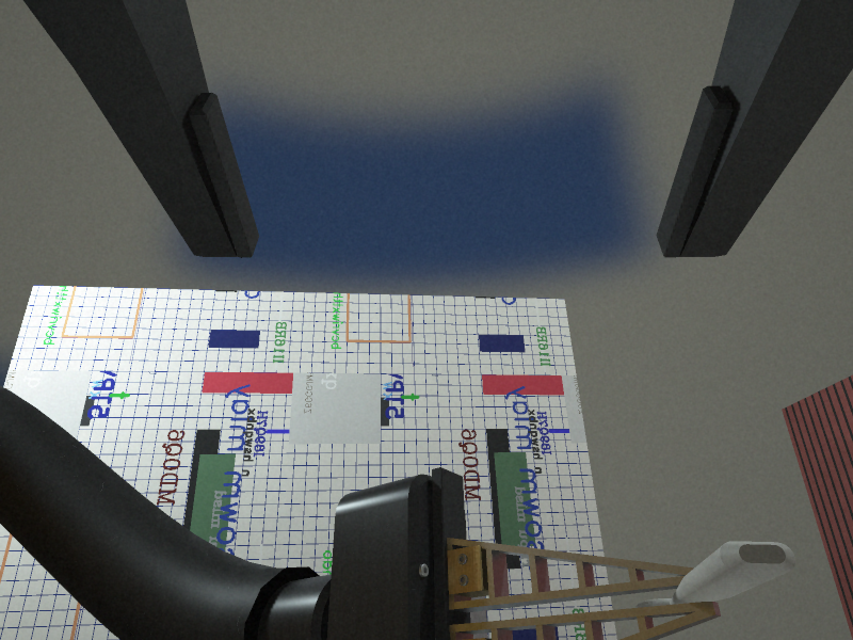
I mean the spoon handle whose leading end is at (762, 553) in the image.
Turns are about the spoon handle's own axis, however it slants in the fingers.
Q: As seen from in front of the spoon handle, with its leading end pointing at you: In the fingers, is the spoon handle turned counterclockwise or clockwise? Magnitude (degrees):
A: 5 degrees clockwise
